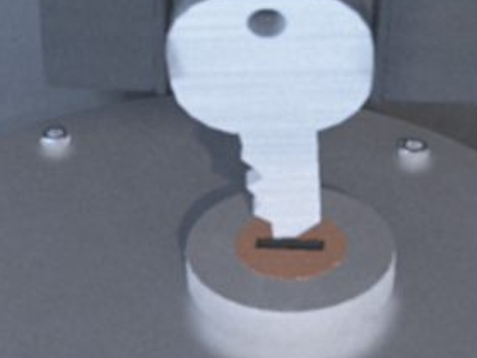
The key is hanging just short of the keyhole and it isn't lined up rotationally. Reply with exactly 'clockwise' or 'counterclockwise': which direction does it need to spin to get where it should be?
clockwise

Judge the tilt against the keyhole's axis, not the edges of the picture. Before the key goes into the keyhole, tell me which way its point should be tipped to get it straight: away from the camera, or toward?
Toward

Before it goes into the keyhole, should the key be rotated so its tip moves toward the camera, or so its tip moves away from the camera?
It should be rotated so its tip moves toward the camera.

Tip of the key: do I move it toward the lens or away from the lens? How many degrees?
Toward the lens, 18°

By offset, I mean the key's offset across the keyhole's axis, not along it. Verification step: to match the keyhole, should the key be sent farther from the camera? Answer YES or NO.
YES

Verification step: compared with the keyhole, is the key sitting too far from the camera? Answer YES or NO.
NO

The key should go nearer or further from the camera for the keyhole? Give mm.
Further, 8 mm.

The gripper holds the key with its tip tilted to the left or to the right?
The tip is tilted to the right.

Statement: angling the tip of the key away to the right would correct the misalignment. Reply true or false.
false

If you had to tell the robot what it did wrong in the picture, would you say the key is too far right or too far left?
I'd say it's too far left.

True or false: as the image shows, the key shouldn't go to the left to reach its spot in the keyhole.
True

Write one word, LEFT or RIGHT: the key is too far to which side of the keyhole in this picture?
LEFT
